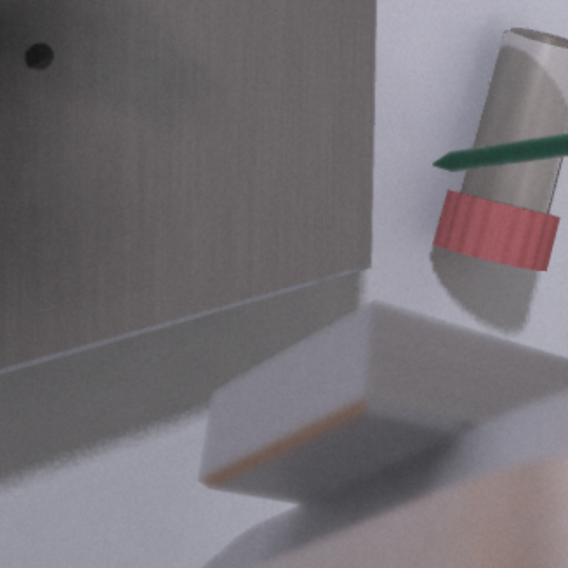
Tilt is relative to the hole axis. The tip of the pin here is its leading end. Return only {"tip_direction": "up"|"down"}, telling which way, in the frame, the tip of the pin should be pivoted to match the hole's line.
{"tip_direction": "up"}
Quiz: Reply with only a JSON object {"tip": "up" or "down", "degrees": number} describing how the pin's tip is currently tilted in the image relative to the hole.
{"tip": "down", "degrees": 14}
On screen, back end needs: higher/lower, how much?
Lower, 14°
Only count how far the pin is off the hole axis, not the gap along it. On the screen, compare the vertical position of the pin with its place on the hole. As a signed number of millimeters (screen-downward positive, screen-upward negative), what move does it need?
-1.8 mm
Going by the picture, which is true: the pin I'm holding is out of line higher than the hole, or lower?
lower
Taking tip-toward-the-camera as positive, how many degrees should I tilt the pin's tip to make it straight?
7 degrees
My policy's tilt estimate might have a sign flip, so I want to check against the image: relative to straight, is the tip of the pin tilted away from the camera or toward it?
The tip is tilted away from the camera.
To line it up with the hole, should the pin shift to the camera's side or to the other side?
the camera's side
